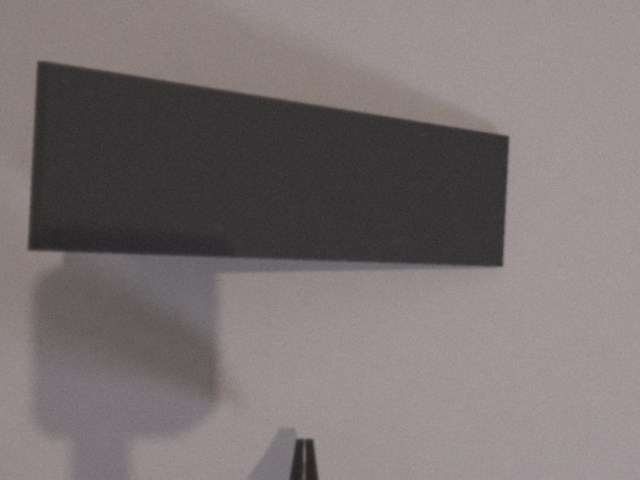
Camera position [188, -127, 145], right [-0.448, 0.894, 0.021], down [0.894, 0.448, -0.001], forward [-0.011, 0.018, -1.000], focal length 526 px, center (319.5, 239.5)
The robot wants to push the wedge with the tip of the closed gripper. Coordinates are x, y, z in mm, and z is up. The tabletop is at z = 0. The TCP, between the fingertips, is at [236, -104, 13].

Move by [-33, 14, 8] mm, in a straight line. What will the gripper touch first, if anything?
Nothing

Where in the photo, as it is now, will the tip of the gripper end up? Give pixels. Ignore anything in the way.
[420, 368]
